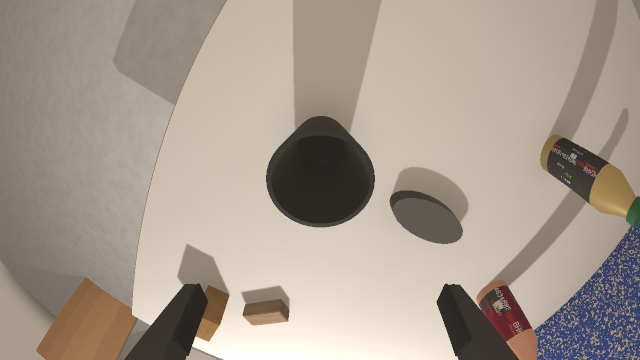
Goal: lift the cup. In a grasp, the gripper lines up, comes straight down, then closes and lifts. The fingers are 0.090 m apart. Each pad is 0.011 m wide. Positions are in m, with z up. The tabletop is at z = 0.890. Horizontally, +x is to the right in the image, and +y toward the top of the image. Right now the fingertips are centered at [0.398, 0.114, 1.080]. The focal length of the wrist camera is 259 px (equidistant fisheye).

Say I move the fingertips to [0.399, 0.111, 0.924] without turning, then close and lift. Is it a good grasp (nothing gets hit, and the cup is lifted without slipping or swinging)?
Yes.
